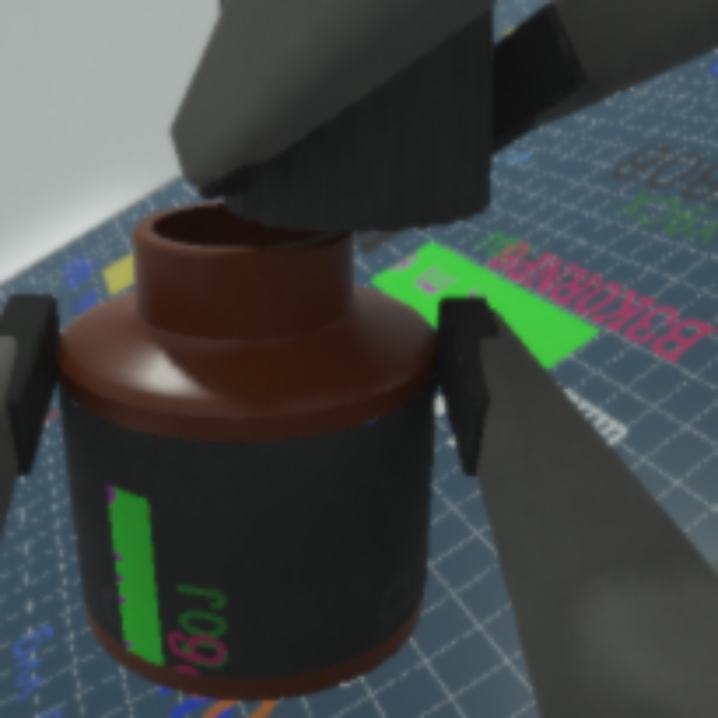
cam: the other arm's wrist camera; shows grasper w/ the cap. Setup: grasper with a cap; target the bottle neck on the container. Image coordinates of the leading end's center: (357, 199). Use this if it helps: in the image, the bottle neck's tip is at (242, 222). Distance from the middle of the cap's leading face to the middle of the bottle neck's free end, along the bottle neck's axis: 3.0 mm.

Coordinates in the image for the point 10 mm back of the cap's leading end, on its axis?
(357, 122)
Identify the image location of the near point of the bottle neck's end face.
(236, 252)
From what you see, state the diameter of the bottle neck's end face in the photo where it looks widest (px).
213
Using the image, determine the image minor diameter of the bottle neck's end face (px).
53
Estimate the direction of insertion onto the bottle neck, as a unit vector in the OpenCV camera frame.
[0.02, 0.97, 0.23]
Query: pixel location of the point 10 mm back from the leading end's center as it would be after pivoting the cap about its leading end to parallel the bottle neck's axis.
(357, 122)
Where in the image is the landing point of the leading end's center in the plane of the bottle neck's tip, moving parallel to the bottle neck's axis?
(357, 222)
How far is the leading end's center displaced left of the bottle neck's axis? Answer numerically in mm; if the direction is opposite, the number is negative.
-15
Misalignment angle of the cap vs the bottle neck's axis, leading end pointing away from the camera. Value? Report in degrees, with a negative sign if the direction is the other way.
0
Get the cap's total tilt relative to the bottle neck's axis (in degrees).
0
